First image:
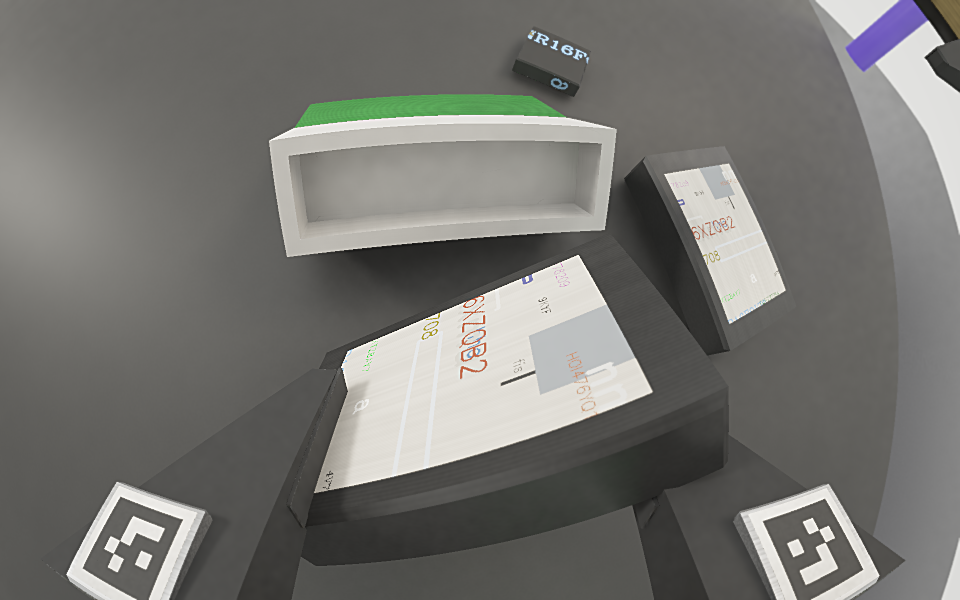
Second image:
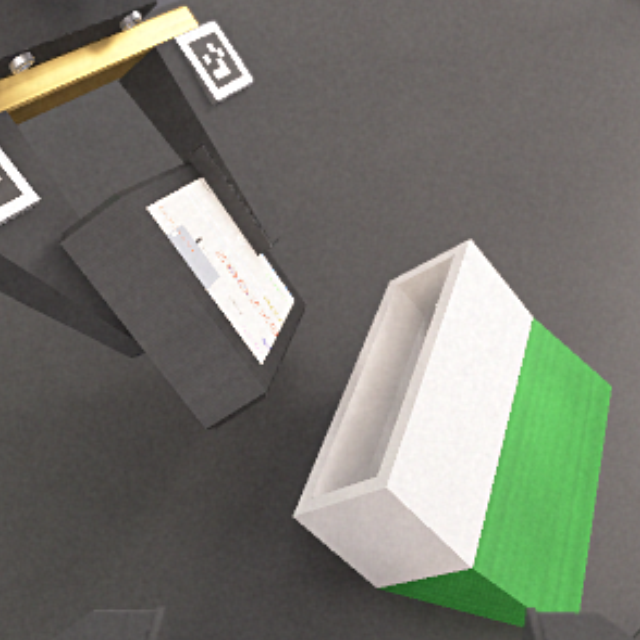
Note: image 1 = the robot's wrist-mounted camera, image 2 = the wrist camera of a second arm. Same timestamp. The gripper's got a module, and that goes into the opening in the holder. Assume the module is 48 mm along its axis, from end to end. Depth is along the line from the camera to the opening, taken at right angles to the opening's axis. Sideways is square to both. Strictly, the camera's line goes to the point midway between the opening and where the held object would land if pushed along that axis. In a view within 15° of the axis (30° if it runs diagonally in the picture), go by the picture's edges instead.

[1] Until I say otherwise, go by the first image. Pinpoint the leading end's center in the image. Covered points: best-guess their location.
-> [470, 323]
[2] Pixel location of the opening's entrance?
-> [455, 183]
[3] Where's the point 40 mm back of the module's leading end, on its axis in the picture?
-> [469, 476]
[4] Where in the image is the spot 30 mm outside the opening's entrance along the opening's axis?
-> [491, 227]
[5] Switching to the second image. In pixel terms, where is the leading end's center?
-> [266, 362]
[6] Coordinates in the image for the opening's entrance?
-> [388, 367]
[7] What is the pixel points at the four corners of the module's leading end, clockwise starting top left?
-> [266, 336], [304, 312], [265, 397], [216, 428]
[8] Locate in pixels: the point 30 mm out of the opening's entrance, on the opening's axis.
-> [300, 274]
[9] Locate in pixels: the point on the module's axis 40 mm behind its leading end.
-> [162, 220]
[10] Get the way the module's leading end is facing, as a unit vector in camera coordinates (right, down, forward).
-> [0.55, 0.77, 0.32]
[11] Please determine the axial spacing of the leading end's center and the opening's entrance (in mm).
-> 15.2 mm
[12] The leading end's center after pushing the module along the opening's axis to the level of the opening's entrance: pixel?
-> [308, 402]
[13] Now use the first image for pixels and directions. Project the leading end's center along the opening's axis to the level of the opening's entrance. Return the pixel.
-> [457, 290]
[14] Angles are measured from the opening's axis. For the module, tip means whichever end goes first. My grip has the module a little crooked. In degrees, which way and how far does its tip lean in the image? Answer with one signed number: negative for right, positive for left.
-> -12°
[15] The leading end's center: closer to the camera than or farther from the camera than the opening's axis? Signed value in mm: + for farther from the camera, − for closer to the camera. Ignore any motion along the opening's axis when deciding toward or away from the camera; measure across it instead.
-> 24.6
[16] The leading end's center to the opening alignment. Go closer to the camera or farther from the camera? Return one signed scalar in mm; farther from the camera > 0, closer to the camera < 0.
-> -24.6
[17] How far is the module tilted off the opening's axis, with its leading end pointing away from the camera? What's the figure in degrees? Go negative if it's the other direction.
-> 6
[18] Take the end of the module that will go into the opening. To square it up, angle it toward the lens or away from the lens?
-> Toward the lens
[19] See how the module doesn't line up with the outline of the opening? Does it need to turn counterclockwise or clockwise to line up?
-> clockwise
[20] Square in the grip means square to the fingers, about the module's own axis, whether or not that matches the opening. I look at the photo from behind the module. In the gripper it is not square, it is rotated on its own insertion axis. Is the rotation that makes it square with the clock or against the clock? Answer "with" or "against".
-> with
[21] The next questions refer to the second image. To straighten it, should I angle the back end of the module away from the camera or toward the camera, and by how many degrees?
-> Toward the camera, 9 degrees
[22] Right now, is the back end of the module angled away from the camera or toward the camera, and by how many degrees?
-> Away from the camera, 9 degrees
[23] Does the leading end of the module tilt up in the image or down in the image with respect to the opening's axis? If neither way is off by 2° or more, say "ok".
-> down
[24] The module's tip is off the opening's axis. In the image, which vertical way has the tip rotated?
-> Down
